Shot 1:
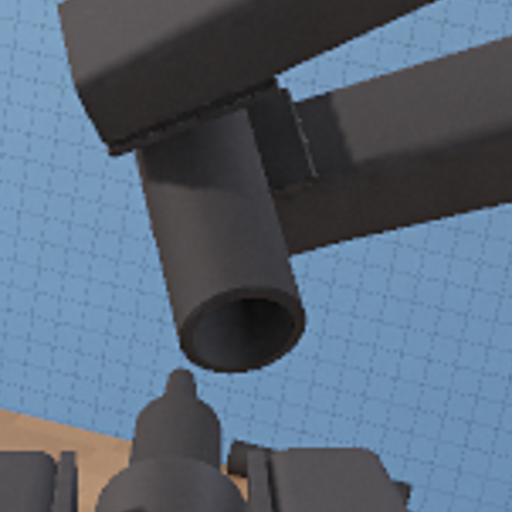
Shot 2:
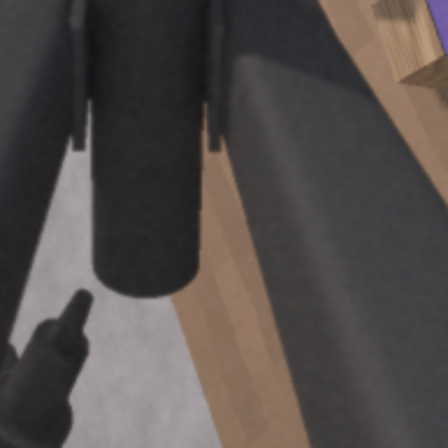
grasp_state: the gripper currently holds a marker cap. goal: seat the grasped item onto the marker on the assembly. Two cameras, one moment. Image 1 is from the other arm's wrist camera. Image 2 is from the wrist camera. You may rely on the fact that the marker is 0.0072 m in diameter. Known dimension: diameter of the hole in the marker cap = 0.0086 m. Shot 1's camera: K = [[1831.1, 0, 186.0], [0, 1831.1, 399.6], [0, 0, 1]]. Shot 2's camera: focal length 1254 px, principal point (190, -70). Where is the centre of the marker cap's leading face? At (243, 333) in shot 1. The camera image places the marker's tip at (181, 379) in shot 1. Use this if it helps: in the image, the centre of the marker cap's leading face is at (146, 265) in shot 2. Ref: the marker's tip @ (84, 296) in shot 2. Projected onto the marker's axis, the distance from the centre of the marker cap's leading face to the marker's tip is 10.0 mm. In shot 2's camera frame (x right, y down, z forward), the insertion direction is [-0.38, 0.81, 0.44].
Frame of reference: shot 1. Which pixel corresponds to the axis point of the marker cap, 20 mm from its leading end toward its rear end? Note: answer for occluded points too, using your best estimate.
(200, 168)
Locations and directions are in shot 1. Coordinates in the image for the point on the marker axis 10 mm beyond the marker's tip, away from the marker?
(185, 315)
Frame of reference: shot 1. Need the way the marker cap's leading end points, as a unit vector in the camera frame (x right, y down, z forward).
[0.17, 0.76, -0.62]
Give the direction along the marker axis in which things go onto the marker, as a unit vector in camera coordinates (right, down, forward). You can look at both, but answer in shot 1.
[-0.03, 0.54, -0.84]
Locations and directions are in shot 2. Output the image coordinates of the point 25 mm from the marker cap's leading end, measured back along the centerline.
(147, 45)
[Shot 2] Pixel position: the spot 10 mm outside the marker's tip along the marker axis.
(118, 229)
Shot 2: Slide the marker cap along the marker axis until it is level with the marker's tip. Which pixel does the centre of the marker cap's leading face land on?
(110, 332)
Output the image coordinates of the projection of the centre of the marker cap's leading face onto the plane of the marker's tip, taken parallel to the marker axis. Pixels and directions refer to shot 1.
(242, 398)
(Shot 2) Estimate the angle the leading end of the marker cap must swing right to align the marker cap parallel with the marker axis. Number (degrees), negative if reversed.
-22
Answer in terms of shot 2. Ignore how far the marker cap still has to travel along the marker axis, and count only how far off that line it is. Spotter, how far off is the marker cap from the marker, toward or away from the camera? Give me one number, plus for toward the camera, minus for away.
+2.8 mm
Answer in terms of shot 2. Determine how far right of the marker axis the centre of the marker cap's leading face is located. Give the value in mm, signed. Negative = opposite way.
4.2
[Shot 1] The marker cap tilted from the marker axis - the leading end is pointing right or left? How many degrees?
right, 12°
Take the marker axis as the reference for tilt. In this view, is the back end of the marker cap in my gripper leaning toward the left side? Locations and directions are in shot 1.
Yes
